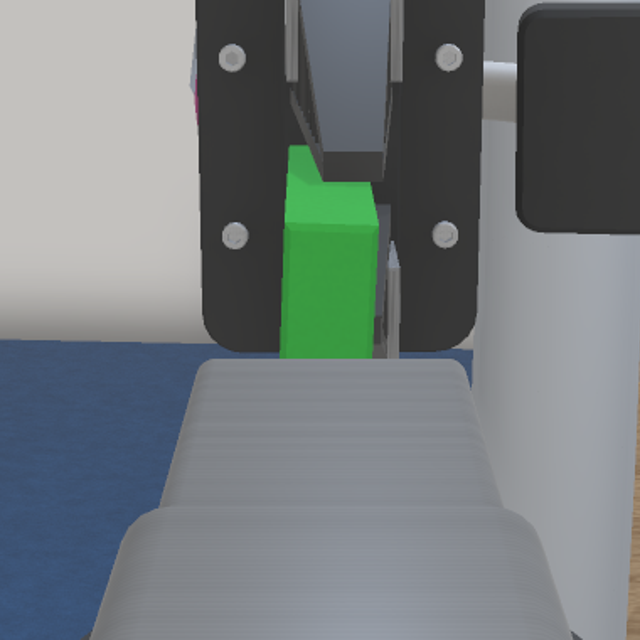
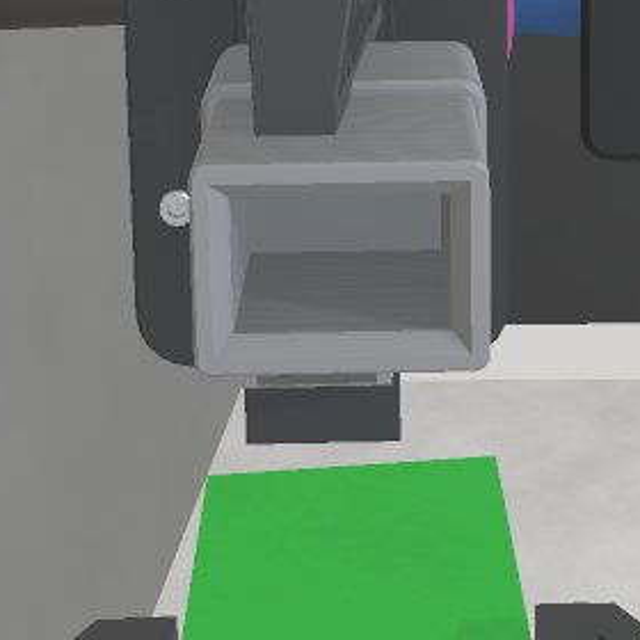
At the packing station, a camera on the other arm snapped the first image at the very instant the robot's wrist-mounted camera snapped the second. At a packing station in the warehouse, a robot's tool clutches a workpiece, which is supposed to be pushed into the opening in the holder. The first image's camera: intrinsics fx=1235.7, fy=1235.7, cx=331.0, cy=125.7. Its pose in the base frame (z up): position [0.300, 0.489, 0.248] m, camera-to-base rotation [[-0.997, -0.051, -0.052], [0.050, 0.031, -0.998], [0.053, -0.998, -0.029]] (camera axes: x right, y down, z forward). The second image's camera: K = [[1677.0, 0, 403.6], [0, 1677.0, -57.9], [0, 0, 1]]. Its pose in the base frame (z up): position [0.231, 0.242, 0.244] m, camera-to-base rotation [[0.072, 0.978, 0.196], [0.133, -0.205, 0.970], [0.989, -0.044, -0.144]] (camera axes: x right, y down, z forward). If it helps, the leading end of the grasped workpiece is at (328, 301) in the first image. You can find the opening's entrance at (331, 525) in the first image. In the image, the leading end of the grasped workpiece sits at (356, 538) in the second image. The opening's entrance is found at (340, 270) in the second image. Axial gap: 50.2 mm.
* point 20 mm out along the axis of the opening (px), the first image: (331, 421)
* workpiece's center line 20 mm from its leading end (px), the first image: (326, 251)
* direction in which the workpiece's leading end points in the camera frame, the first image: [0.02, 0.20, -0.98]
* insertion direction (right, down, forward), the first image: [0.00, 0.18, -0.98]
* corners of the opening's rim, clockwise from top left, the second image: (227, 203), (451, 199), (452, 337), (231, 341)
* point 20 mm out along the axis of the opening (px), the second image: (336, 353)
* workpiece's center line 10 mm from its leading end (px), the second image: (358, 625)
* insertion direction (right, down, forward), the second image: [-0.02, -0.15, 0.99]
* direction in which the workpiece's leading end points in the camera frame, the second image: [-0.04, -0.17, 0.98]
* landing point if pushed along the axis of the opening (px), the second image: (361, 273)
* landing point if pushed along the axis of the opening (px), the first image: (327, 503)

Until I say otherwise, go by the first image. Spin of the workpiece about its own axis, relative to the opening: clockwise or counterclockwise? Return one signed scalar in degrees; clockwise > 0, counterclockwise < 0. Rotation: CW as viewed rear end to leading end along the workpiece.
-2

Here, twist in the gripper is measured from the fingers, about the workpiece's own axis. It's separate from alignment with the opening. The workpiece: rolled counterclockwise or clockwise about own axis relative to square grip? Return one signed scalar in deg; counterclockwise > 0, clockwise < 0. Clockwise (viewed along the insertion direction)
2

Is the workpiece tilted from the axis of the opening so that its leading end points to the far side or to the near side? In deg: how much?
1 degree to the far side

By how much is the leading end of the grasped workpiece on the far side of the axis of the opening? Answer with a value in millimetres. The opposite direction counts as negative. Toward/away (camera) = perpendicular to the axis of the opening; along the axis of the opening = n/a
-1.9

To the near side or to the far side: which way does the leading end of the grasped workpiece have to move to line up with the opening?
far side
